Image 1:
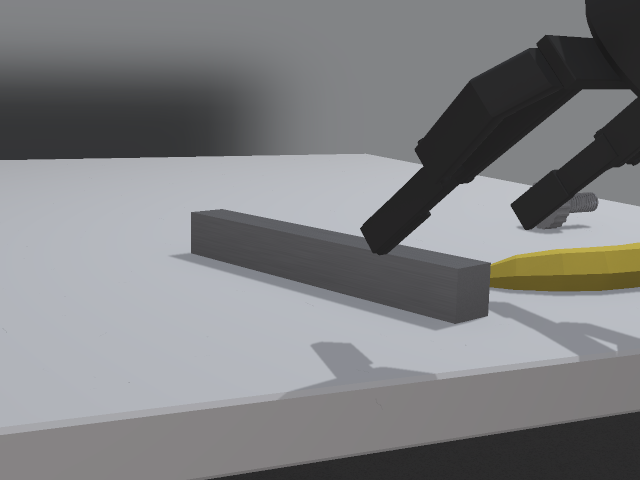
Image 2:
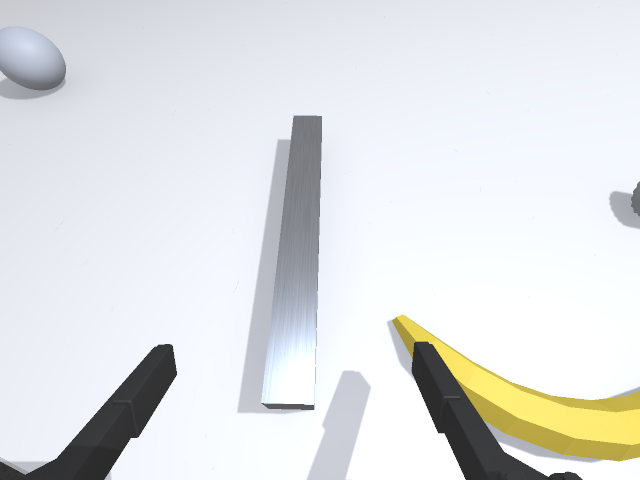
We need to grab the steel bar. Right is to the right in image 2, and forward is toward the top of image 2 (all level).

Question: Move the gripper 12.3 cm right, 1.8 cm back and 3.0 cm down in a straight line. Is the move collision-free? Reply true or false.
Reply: false
